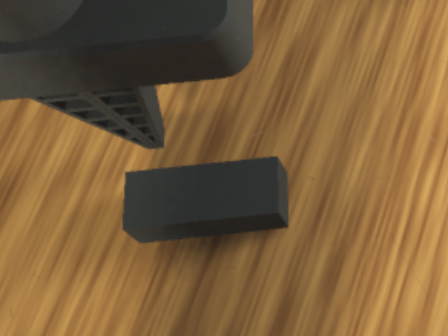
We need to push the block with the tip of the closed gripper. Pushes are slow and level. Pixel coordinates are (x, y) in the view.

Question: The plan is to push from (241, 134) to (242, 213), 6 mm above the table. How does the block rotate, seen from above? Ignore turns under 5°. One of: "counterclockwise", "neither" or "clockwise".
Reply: clockwise
